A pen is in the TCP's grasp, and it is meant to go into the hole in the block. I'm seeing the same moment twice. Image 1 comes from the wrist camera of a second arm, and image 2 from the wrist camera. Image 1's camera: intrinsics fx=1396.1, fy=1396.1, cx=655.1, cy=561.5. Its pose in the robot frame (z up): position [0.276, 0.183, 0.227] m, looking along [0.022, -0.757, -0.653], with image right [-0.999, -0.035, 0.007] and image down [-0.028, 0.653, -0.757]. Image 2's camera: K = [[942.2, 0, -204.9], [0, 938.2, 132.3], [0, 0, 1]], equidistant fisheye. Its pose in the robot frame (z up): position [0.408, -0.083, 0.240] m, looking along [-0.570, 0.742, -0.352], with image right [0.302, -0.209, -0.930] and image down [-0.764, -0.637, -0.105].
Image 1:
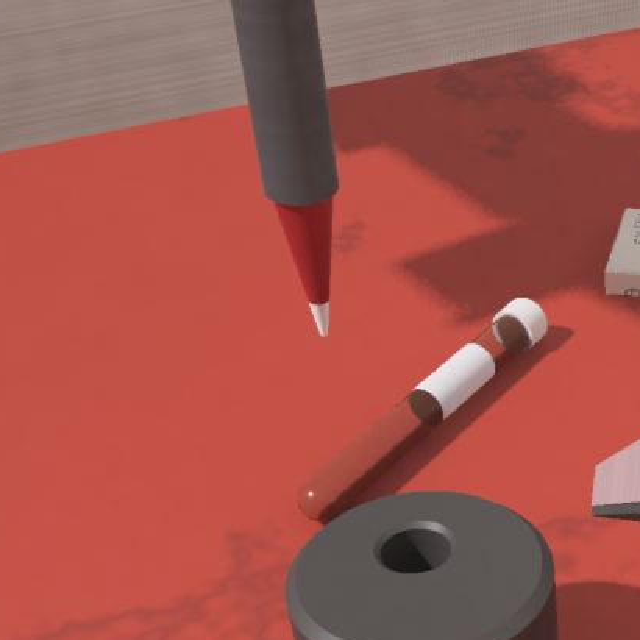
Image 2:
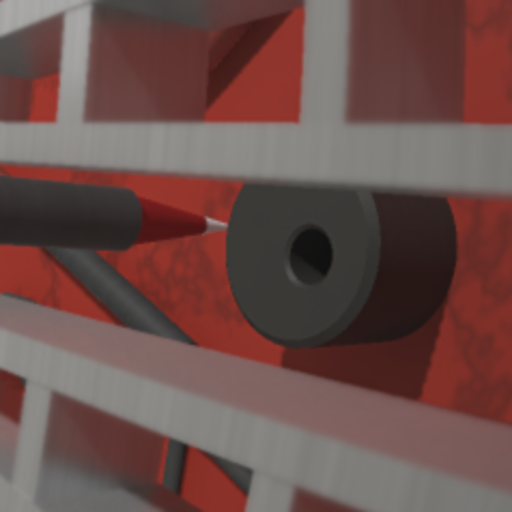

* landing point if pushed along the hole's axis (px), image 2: [347, 234]
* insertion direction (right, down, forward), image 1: [-0.01, 0.76, 0.65]
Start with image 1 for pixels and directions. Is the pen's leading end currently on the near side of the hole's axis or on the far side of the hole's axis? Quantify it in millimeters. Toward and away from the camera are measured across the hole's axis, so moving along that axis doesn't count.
6.9 mm to the far side
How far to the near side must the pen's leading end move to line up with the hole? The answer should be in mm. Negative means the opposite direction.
6.9
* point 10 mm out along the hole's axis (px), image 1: [408, 499]
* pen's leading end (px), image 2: [225, 226]
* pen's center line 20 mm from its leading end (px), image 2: [140, 220]
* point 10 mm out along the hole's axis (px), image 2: [278, 255]
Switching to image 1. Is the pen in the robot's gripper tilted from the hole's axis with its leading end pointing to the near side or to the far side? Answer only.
far side
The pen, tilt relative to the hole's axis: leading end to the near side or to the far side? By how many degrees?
1.8° to the far side
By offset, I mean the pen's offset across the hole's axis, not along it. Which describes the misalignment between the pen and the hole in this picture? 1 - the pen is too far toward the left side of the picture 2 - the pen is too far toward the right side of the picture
1
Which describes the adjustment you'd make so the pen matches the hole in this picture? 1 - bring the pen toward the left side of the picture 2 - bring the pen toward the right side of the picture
2
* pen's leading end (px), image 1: [324, 334]
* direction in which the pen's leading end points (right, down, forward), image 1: [-0.03, 0.74, 0.67]
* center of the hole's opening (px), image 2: [308, 256]
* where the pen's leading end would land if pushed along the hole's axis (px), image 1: [357, 528]
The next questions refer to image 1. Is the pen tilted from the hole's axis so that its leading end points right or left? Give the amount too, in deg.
0.8° left
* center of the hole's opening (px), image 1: [415, 546]
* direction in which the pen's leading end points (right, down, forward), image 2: [0.94, 0.10, 0.32]
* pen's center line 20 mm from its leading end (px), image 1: [305, 214]
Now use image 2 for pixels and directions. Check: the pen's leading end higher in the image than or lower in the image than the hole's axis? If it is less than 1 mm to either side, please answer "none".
higher
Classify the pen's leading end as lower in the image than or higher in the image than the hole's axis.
higher
